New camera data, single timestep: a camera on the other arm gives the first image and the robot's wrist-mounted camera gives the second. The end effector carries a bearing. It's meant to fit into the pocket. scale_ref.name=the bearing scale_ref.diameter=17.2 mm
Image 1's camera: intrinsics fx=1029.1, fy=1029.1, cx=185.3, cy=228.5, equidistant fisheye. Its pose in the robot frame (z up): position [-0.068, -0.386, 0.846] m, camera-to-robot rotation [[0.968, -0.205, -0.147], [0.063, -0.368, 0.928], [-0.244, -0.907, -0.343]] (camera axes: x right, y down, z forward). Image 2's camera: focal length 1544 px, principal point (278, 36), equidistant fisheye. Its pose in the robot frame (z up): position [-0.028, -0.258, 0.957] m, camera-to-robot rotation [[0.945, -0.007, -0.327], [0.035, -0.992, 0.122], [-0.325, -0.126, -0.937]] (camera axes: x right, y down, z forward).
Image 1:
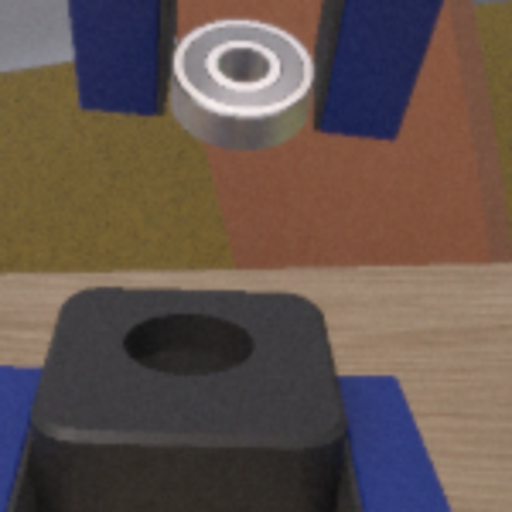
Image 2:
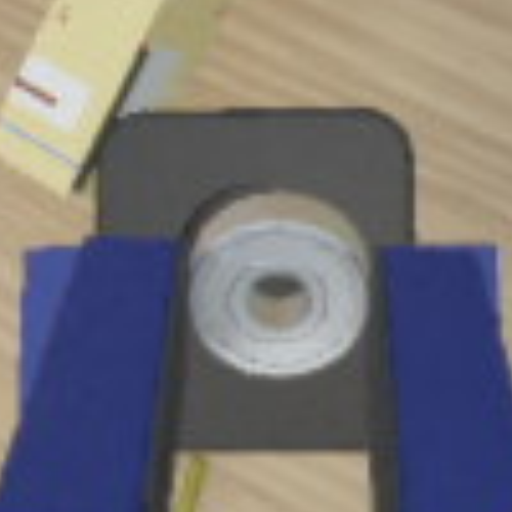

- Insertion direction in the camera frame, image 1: [-0.02, 0.93, 0.37]
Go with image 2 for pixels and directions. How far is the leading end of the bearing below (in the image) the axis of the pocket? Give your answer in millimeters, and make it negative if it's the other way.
0.3
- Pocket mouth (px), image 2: (250, 259)
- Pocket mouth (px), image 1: (188, 343)
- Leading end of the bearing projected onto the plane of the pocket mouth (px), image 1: (229, 345)
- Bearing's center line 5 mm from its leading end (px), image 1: (243, 69)
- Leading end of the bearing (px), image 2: (279, 270)
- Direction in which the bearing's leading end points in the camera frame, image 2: [0.02, -0.38, 0.92]
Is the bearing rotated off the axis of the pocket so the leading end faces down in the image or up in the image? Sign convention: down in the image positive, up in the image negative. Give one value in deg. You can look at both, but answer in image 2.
-30
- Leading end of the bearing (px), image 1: (239, 99)
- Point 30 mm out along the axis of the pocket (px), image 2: (226, 266)
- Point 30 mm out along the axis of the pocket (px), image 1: (194, 129)
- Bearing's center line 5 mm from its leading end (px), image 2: (278, 298)
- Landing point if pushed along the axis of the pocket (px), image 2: (296, 262)
